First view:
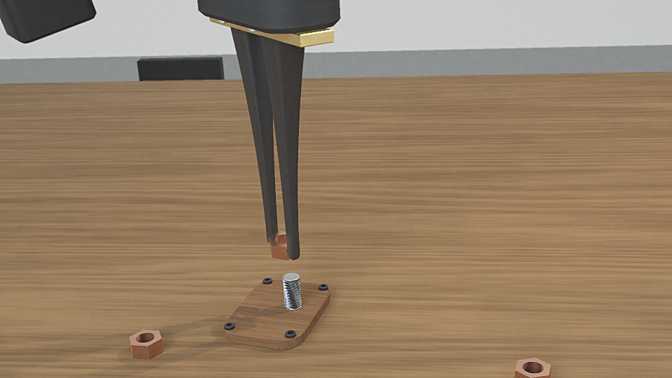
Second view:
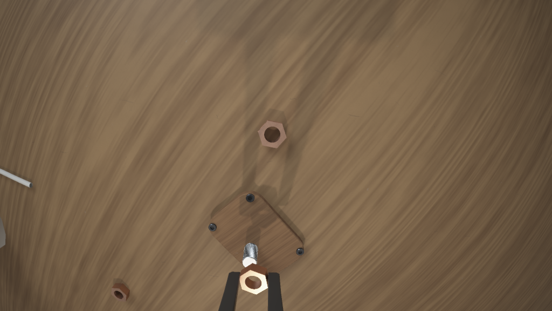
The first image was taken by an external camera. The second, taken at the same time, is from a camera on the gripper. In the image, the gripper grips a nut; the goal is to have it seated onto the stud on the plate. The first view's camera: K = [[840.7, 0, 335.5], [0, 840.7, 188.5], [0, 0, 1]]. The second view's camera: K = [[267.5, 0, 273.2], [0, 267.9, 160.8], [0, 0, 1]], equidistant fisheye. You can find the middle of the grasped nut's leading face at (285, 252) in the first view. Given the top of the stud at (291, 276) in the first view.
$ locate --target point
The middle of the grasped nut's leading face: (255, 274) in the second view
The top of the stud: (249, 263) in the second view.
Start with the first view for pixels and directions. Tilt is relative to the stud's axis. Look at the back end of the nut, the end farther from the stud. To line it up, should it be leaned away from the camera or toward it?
Away

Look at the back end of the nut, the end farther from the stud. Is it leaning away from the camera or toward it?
Toward it

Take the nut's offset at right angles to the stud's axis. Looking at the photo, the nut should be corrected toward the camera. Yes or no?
Yes
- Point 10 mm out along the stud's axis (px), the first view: (289, 260)
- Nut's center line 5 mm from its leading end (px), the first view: (284, 244)
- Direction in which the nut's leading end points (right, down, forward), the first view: [0.04, 0.89, 0.46]
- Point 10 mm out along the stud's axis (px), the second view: (248, 271)
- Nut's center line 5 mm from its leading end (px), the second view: (254, 279)
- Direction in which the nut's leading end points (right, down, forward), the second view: [0.09, -0.17, 0.98]
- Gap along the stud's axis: 13.6 mm
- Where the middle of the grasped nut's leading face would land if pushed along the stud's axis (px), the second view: (256, 262)
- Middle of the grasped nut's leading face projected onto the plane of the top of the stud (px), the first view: (286, 273)
